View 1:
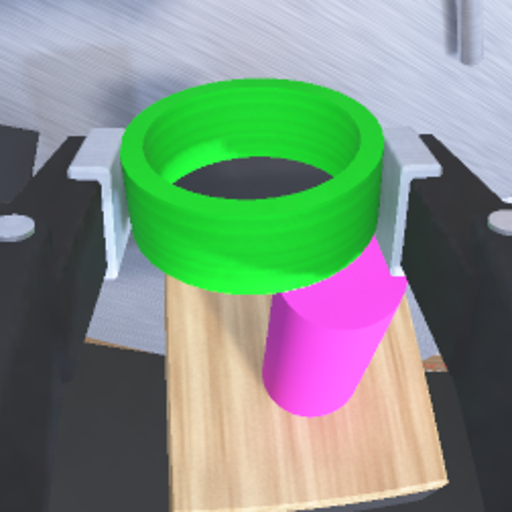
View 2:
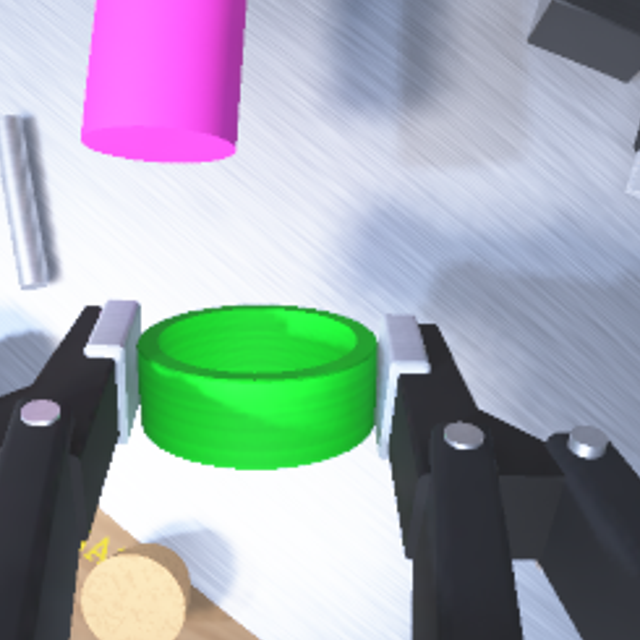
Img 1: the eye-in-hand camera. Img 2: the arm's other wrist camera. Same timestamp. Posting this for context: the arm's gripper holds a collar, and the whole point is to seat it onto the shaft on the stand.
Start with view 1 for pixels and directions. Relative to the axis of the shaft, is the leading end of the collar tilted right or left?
right
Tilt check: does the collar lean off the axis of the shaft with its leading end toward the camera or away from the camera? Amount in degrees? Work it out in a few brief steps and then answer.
If it were straight, the collar would be seen about 34° from end-on
It's seen about 53° from end-on
Its back end leans 53 - 34 = 19° away from the camera, so its leading end points toward the camera
Answer: toward, 19°
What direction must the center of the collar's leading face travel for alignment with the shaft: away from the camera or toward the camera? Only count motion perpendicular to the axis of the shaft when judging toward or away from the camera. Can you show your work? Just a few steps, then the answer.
View 1: leading end at (254, 210), shaft at (342, 270)
View 2: leading end at (257, 337), shaft at (158, 146)
Let g be the gap along the axis, d the offset away from view 1's camera, and s the offset to the right in view 1
s ≈ -15.5 mm
In view 1 it looks 4.8 mm out along the axis: 0.5 g + 0.86 d + 0.11 s = 4.8
In view 2 it looks 26.1 mm out along the axis: 0.97 g + 0.23 d - 0.02 s = 26.1
Solving: g = 28.8 mm, d = -9.2 mm
Answer: away
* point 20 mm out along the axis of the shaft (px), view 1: (359, 210)
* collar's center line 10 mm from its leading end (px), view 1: (252, 151)
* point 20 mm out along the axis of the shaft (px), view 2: (148, 274)
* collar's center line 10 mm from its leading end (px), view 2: (257, 401)
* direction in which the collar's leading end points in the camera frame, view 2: [0.01, -0.96, -0.27]
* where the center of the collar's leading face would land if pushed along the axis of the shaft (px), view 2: (268, 142)
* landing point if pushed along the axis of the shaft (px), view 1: (249, 299)
